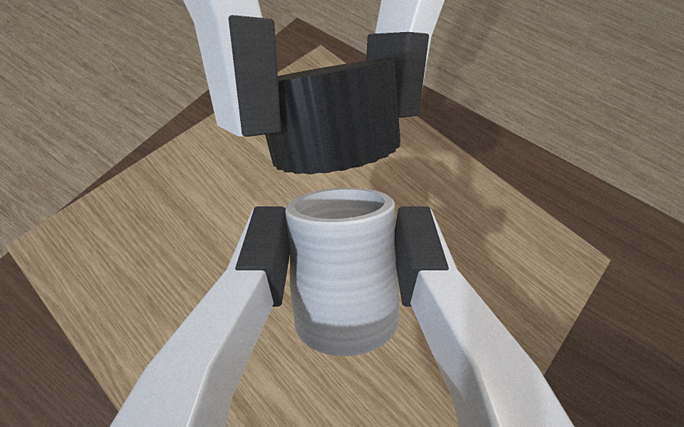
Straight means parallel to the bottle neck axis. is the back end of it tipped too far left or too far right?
left

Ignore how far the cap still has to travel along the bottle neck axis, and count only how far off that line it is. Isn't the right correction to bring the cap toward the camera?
Yes

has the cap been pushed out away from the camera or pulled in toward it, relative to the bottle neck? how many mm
pushed out away from the camera, 8 mm

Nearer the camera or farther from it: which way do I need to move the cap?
Nearer the camera.

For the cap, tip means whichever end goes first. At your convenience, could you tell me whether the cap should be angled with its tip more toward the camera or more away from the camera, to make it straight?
Toward

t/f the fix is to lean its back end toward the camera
false

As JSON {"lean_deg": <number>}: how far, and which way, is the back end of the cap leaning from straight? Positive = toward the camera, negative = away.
{"lean_deg": 6}
